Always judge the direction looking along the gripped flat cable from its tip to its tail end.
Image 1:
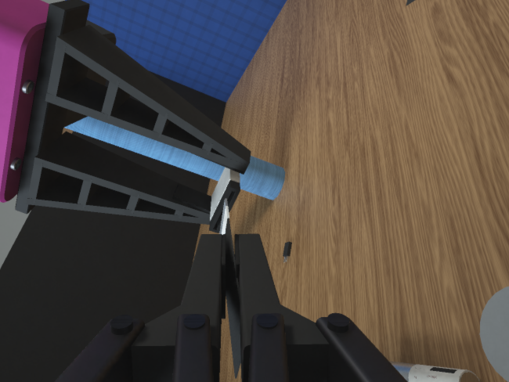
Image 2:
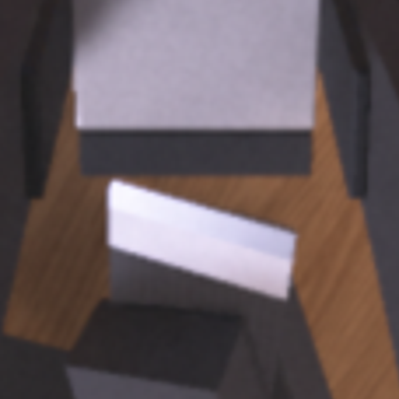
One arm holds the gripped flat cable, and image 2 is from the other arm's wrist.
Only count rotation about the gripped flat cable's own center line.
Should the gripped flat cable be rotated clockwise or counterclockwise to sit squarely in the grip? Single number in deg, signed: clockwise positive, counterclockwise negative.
7
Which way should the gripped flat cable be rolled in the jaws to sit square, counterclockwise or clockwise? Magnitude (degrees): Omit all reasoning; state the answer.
Clockwise, 7 deg
